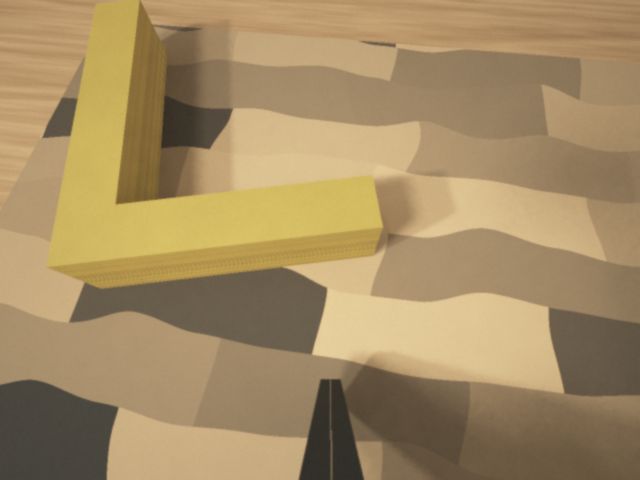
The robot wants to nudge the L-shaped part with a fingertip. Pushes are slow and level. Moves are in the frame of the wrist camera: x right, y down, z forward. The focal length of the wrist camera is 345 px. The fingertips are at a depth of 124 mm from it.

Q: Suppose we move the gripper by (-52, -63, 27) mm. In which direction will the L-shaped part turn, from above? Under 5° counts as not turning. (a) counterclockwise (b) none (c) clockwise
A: b

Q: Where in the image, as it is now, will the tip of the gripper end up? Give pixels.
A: (208, 221)

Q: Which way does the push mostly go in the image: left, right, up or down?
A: up

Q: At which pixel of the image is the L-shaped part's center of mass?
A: (172, 171)
